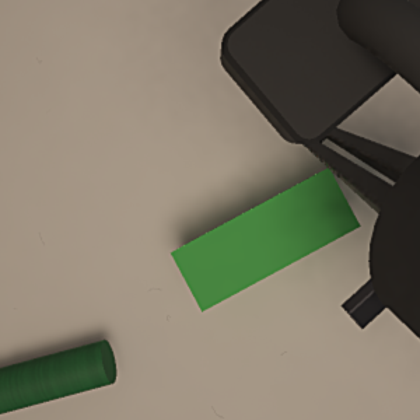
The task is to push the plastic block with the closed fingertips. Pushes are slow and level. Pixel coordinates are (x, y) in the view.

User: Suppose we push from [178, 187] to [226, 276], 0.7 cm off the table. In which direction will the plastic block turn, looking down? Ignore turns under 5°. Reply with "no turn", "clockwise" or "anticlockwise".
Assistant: anticlockwise
